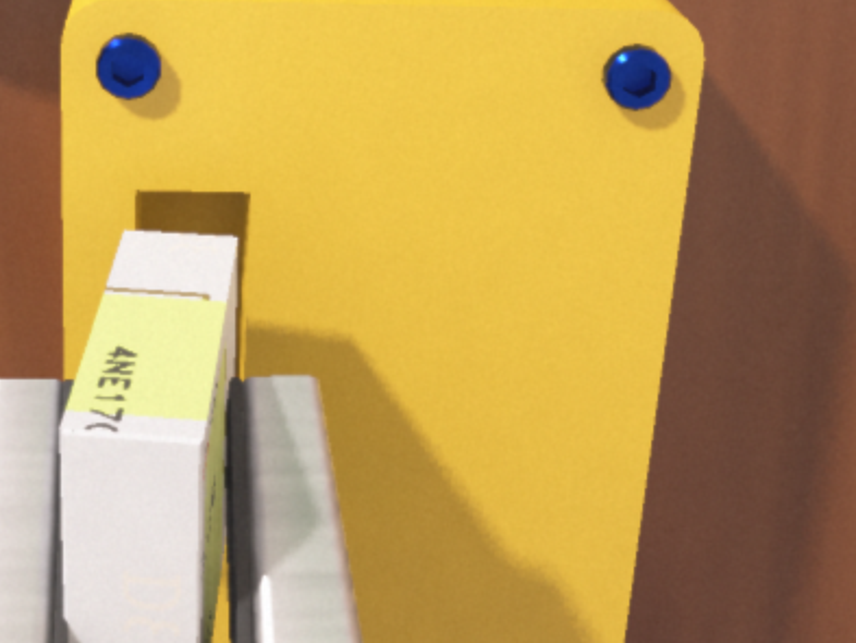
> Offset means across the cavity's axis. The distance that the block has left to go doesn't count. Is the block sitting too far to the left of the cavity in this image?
Yes
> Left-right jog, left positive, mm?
-0.7 mm
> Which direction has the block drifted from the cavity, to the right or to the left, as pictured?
It has drifted to the left.
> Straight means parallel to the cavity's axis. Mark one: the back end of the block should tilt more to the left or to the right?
right
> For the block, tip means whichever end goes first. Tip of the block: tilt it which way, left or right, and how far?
5.7° to the left
